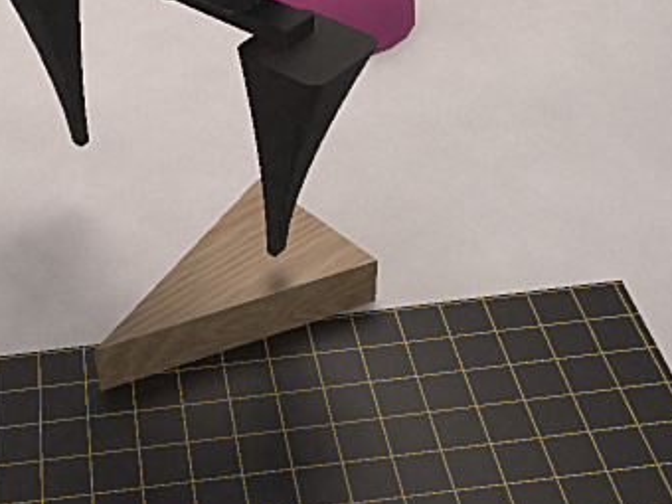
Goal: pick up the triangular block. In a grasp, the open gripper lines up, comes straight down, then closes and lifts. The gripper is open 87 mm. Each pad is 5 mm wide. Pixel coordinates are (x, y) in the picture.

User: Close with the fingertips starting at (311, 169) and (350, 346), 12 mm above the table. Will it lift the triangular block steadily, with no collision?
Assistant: No.
